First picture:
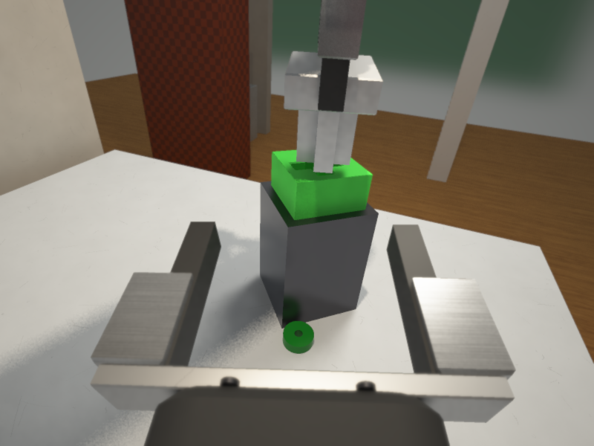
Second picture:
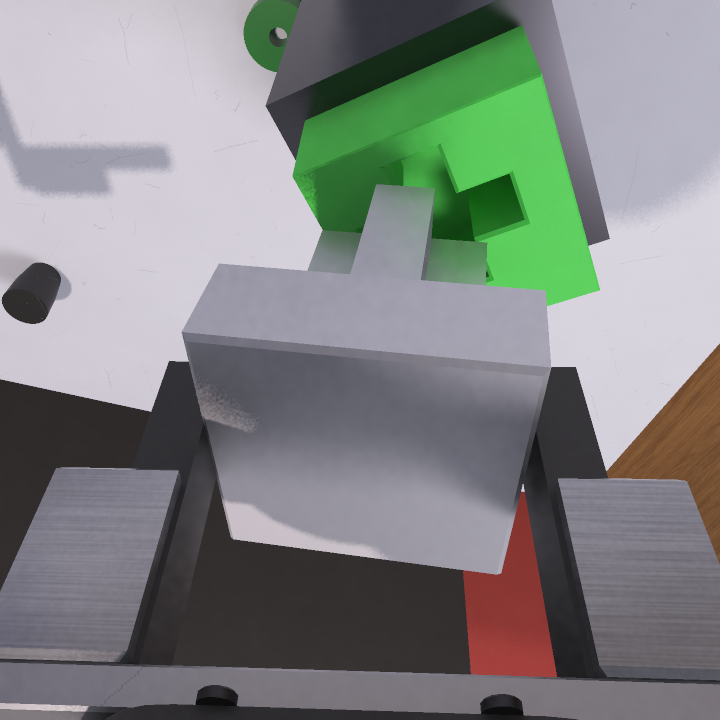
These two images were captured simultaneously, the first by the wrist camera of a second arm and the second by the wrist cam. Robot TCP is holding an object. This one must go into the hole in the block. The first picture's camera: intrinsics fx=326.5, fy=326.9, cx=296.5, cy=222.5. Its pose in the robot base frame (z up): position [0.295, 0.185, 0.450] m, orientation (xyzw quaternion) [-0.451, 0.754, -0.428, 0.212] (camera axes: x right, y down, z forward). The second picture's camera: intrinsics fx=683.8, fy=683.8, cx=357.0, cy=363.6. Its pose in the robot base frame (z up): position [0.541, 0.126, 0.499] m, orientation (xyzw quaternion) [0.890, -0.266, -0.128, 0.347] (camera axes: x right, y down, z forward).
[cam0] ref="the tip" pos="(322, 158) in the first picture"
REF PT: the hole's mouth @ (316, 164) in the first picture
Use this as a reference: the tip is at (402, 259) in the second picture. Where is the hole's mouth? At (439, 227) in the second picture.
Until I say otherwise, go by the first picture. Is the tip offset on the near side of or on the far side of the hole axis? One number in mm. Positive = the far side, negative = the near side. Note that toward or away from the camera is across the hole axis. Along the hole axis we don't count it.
-9.1
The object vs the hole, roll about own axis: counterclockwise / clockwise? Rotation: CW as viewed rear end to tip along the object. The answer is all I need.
Clockwise
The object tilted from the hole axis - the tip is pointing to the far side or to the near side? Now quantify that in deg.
Far side, 7°
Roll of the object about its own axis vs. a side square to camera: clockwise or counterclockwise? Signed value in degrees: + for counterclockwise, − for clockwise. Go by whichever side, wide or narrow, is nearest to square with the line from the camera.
3
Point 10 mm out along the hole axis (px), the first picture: (317, 152)
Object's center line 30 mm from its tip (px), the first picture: (326, 121)
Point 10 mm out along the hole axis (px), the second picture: (441, 249)
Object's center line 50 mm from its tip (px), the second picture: (375, 399)
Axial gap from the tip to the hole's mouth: 8.5 mm
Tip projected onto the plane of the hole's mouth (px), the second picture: (402, 241)
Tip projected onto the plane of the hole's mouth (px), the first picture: (321, 169)
